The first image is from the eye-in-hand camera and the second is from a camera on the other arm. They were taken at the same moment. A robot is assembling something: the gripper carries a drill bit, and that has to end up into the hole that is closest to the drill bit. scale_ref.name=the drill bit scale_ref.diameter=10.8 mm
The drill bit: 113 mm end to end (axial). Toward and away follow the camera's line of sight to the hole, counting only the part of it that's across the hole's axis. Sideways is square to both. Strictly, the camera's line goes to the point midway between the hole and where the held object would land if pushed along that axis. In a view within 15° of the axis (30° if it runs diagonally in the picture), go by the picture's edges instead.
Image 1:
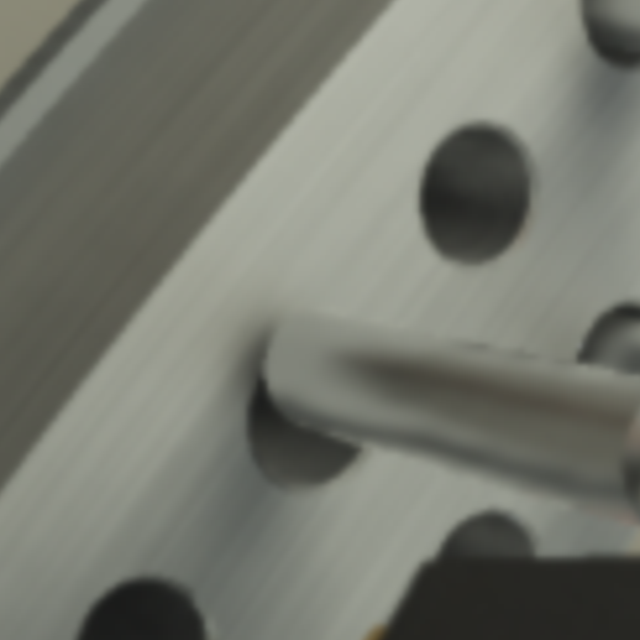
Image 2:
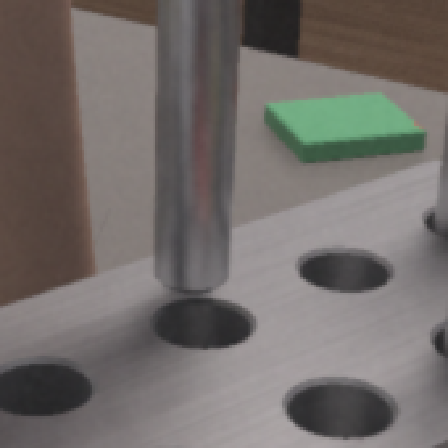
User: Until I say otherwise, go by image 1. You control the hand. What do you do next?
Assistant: Swing the drill bit's back end 3° toward the bottom of the picture, pivoting on its leading end. Shift the drill bit 4.2 mm toward the bottom of the picture and 4.6 mm further from the camera. Then slide it straight in.
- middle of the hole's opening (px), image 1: (315,417)
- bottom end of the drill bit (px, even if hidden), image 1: (310,366)
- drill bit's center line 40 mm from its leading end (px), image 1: (590,439)
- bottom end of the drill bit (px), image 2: (191,280)
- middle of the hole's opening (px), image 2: (203,322)
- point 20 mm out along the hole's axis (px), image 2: (207,189)
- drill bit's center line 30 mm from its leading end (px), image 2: (197,70)
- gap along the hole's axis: 3.4 mm
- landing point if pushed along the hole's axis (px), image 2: (191,302)
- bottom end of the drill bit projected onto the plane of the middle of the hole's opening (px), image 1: (291,359)
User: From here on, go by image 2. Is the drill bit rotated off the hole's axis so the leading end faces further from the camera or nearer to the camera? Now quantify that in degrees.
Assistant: nearer, 3°
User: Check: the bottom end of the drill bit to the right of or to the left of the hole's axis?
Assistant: left
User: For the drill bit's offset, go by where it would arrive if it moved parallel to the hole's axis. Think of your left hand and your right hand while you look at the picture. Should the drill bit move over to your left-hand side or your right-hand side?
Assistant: It should move over to the right-hand side.
